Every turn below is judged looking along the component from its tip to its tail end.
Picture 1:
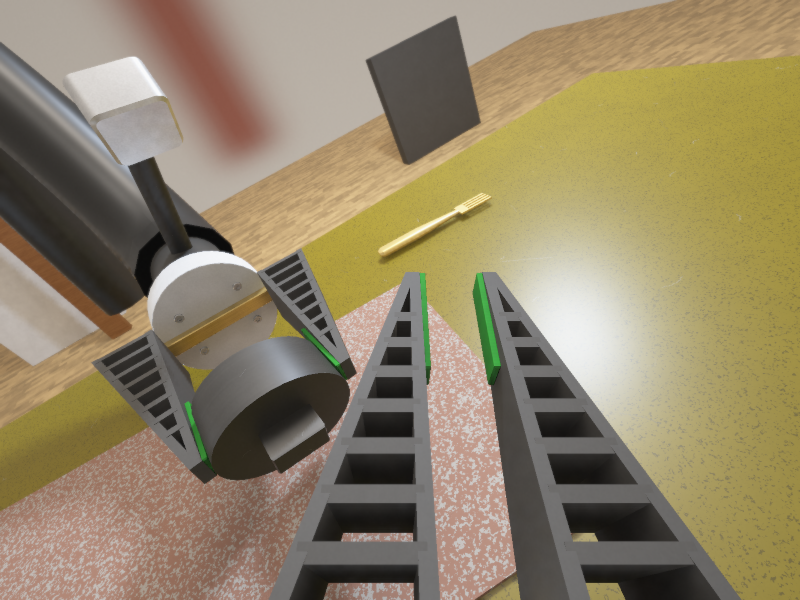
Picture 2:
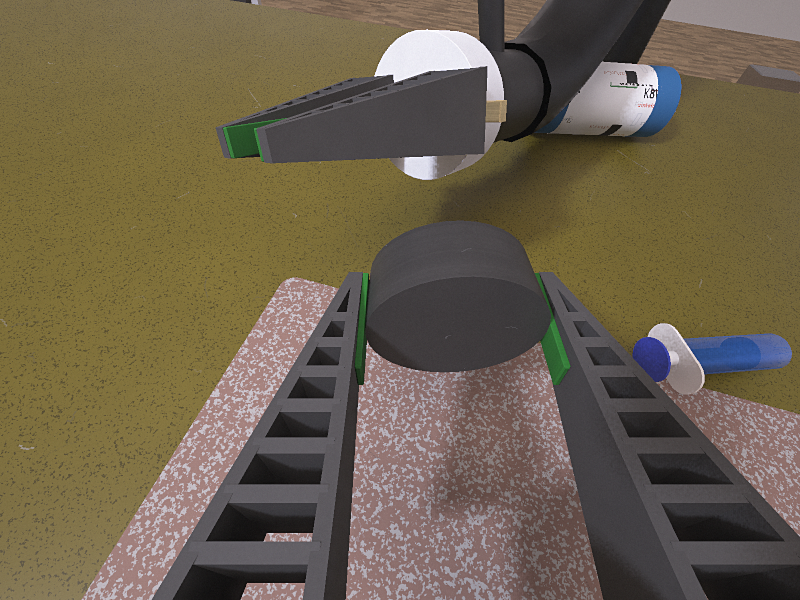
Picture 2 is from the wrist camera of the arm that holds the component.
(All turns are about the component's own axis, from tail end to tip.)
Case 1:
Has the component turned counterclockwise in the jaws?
No
